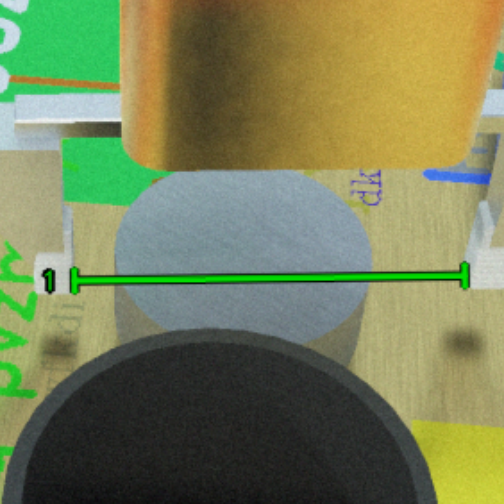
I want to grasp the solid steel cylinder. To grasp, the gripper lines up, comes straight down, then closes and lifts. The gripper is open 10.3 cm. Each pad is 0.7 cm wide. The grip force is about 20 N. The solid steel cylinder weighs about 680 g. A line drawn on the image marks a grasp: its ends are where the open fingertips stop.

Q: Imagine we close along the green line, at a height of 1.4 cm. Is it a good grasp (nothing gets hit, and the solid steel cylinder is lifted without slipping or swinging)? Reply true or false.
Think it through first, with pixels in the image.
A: Open fingertips: [74, 280] and [464, 275]
Way in: clear.
The fingers overlap it by 1.1 cm from their tips.
Width at the pads: 6.5 cm
Once gripped, the pads press on it head-on.
Weight: about 680 g
Center of mass: [239, 282], 0.1 cm horizontally from the middle of where it's gripped
The pads can hold that.
Answer: true
